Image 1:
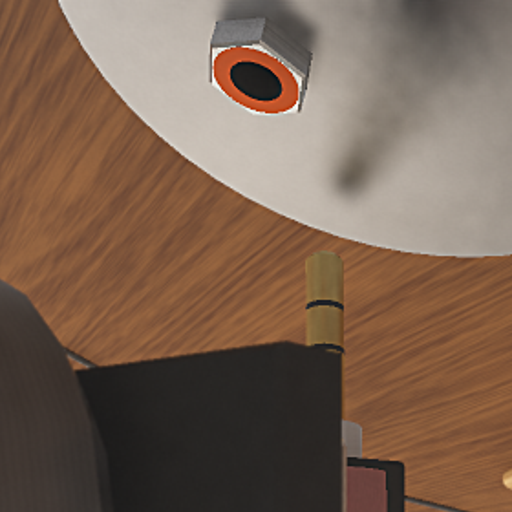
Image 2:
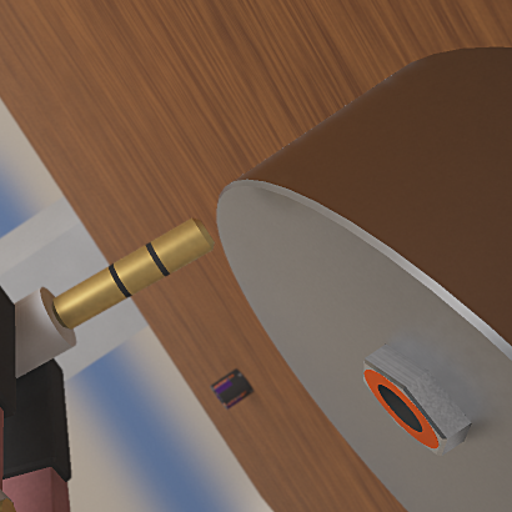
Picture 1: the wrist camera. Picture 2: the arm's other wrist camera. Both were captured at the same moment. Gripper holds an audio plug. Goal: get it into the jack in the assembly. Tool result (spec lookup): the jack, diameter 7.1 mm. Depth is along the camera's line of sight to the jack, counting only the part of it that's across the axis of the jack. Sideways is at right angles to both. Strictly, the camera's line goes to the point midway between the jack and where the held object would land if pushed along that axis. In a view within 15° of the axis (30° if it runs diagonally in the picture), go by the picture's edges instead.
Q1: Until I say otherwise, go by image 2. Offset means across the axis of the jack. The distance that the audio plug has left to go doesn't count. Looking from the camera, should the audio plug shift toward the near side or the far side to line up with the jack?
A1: Near side

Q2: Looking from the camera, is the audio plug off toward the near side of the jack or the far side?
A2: Far side

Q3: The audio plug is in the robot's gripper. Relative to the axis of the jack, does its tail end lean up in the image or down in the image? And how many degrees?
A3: up, 6 deg

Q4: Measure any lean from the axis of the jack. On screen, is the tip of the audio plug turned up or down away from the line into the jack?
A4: down

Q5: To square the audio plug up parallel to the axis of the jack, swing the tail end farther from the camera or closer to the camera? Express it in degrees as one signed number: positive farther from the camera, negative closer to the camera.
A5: -12

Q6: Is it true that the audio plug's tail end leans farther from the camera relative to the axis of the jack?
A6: yes

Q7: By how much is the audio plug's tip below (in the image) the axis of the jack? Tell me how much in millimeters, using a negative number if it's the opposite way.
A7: -35.0

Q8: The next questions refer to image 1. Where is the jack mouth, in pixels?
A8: [256, 81]

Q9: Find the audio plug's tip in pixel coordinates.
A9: [324, 256]

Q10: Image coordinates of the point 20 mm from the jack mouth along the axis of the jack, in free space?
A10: [220, 208]

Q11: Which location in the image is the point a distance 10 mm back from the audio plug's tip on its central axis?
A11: [324, 312]

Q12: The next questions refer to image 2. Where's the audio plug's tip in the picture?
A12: [207, 231]

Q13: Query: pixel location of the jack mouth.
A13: [399, 407]

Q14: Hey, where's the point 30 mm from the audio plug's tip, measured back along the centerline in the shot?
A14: [58, 316]

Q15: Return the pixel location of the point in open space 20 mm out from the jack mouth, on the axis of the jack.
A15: [276, 490]

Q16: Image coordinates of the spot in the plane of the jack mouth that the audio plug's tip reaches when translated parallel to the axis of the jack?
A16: [221, 221]

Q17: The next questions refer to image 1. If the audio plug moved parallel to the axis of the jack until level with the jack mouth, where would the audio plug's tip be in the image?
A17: [328, 241]

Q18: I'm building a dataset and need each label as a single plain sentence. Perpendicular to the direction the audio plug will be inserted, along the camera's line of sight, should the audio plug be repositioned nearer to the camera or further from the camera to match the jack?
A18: It should be repositioned nearer to the camera.
